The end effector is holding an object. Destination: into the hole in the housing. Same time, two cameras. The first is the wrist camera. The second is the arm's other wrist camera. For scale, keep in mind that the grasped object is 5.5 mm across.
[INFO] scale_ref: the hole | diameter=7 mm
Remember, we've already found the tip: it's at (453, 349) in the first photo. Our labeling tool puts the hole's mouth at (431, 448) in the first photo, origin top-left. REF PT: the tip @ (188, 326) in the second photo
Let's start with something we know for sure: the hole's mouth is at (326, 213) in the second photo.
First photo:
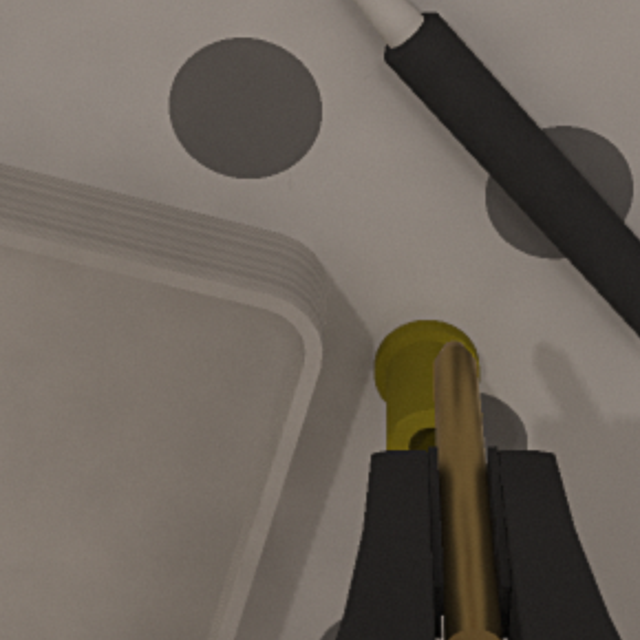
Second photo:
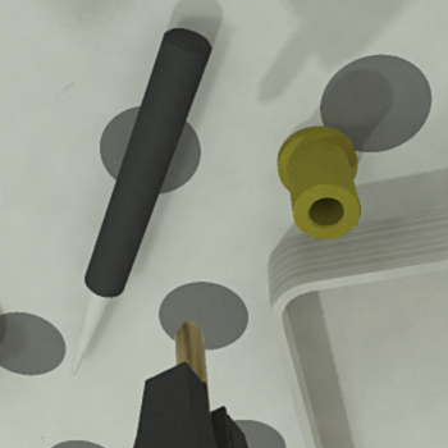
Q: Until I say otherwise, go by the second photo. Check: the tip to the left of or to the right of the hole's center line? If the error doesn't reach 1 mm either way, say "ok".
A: left
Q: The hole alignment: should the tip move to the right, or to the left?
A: right
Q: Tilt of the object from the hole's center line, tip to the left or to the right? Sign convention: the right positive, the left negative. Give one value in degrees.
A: -5
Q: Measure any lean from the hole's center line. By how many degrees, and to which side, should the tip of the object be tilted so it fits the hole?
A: 5° to the right
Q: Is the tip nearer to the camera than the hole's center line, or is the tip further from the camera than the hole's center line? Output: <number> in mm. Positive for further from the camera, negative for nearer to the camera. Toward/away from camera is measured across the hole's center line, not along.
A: 12.0
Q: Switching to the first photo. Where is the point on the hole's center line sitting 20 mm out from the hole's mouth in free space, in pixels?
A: (437, 546)
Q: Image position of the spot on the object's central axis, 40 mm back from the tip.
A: (472, 627)
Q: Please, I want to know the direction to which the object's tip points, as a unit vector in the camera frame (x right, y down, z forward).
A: [0.00, -0.46, 0.89]
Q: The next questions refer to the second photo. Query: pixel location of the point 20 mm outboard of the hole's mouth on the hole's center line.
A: (339, 275)
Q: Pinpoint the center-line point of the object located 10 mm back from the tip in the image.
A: (191, 362)
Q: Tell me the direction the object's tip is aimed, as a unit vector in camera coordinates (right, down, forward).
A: [0.00, -0.46, 0.89]
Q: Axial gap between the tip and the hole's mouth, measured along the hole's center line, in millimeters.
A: 18.9 mm
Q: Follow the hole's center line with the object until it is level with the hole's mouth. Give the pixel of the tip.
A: (192, 265)
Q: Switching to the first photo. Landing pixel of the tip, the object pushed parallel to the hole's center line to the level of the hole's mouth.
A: (445, 271)
